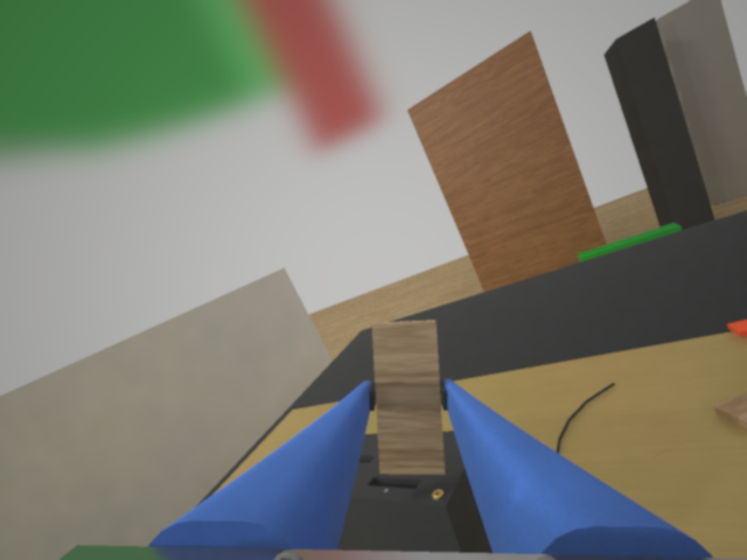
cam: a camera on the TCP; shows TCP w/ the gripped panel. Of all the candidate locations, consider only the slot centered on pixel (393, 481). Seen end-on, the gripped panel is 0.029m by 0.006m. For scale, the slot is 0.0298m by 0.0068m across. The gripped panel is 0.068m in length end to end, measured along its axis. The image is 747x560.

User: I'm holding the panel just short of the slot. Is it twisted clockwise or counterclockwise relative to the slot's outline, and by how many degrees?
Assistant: Counterclockwise, 28 degrees.
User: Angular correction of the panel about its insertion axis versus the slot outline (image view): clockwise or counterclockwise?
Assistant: clockwise
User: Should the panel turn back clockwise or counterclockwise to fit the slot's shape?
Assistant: clockwise
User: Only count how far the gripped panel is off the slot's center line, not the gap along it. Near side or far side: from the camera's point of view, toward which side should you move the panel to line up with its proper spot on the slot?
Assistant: Far side
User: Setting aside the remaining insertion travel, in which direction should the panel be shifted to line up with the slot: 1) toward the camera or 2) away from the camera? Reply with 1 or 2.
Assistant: 2
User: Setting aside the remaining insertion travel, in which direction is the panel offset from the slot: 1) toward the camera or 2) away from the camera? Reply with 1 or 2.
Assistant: 1
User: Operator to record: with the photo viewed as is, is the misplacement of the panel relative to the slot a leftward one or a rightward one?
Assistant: Rightward
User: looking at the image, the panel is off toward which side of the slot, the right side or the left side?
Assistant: the right side
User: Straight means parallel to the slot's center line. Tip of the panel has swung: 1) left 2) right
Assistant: 1
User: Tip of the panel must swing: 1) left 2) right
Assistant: 2
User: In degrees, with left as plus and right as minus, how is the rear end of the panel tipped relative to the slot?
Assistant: -16°
